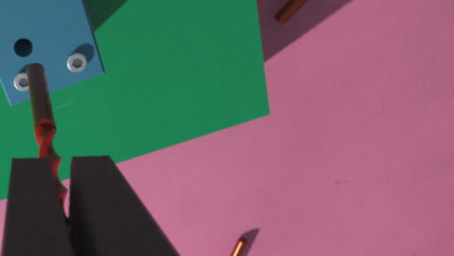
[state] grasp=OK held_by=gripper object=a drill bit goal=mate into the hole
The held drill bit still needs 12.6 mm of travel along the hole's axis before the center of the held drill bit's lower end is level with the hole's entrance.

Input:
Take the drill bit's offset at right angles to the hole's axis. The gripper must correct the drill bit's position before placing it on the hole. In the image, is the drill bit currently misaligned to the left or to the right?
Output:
To the right
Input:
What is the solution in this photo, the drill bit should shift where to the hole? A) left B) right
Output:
A
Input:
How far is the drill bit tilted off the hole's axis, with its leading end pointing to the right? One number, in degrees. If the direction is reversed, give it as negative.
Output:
-2
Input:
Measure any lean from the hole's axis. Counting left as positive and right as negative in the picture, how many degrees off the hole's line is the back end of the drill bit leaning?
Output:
-2°
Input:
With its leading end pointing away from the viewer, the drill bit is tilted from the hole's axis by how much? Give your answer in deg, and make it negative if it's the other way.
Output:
2
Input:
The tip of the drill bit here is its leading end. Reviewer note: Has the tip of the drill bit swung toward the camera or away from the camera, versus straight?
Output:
The tip has swung 2° away from the camera.
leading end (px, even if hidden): [35, 71]
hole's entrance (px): [23, 47]
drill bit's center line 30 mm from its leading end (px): [46, 134]
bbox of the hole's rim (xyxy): [13, 38, 32, 57]
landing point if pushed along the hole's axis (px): [33, 48]
